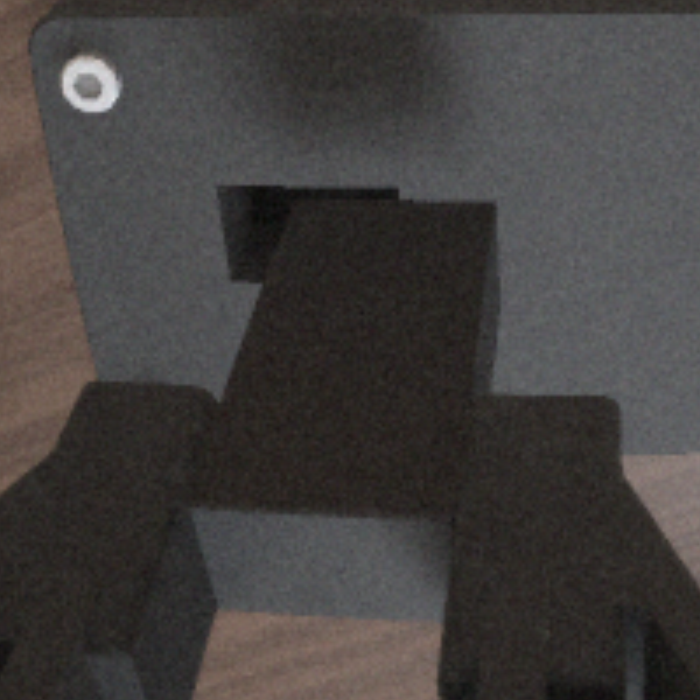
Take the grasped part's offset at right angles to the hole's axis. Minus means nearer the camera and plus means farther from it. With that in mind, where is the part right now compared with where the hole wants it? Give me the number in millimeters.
-6.5 mm

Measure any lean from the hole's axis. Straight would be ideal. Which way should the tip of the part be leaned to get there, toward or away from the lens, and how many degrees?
Away from the lens, 2°

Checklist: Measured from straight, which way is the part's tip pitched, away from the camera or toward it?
The tip is pitched 2° toward the camera.

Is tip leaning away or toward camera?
toward

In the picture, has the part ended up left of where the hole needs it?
No

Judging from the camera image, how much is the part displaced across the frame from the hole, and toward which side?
6.9 mm toward the right

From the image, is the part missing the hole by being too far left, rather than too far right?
No
